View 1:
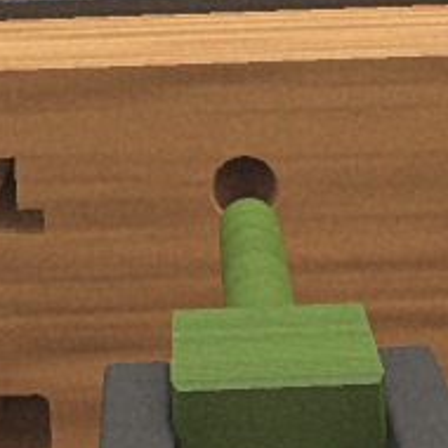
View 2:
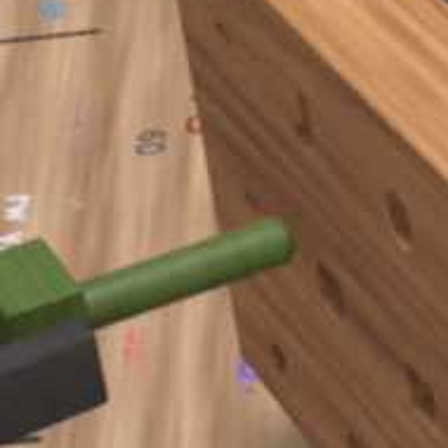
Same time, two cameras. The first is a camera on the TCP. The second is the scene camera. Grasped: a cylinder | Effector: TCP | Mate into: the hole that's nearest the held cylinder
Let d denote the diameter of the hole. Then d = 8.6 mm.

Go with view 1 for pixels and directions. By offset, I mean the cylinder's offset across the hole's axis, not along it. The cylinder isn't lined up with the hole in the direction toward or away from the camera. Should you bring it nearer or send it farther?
Farther
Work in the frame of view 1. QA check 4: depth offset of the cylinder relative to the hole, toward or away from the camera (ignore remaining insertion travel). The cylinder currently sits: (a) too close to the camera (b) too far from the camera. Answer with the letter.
a
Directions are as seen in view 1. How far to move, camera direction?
3 mm away from the camera.
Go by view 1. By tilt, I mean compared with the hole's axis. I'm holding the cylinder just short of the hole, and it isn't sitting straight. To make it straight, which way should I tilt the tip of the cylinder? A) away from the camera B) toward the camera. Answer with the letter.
B
